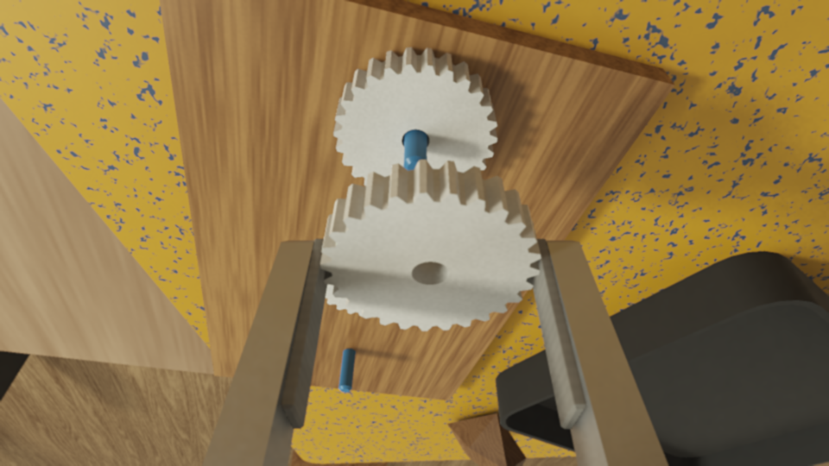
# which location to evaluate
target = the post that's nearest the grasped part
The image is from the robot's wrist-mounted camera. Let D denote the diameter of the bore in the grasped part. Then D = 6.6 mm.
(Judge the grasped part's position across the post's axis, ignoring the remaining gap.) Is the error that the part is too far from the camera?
No
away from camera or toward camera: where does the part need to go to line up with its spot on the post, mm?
away from camera, 1 mm
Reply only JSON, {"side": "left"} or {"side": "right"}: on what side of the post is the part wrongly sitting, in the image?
{"side": "right"}
